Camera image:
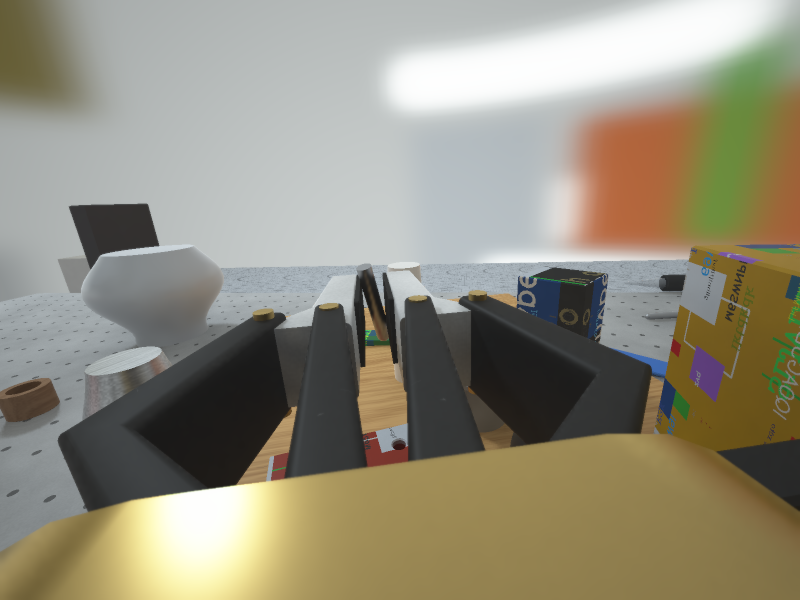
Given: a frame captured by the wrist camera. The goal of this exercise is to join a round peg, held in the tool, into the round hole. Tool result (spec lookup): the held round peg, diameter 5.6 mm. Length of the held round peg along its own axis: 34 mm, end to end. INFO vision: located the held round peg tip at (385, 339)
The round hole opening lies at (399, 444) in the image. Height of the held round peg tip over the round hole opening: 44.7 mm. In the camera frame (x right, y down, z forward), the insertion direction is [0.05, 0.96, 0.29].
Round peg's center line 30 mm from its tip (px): (366, 276)
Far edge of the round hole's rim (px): (398, 439)
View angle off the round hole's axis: 48°
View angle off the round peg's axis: 53°
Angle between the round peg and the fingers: 77°
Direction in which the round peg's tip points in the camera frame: [0.19, 0.84, 0.51]
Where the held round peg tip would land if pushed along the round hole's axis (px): (392, 429)
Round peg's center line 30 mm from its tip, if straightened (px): (379, 268)
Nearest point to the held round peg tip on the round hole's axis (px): (392, 348)
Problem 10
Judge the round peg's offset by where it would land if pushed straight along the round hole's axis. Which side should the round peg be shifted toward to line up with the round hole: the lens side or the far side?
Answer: the lens side
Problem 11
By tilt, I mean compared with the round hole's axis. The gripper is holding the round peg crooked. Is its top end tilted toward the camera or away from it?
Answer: toward
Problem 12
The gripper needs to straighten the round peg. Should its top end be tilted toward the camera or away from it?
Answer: away
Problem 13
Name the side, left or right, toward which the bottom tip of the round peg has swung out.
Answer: right
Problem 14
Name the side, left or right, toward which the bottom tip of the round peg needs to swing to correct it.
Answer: left
